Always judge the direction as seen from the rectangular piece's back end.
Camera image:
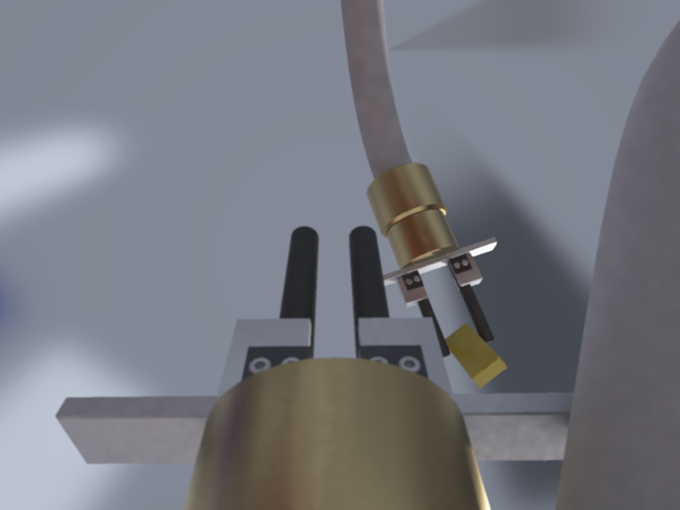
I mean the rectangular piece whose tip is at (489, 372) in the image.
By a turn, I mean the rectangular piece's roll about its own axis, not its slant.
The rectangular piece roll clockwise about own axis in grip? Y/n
Yes
